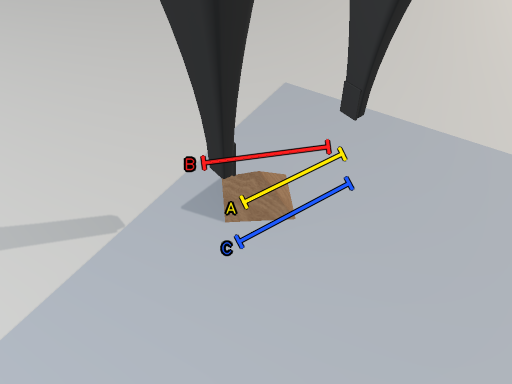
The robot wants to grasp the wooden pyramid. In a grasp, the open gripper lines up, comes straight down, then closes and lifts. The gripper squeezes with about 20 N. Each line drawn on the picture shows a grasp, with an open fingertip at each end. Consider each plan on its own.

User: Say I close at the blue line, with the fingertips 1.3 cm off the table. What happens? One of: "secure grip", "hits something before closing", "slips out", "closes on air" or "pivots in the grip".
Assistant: closes on air

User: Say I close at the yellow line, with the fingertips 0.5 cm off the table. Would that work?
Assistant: No
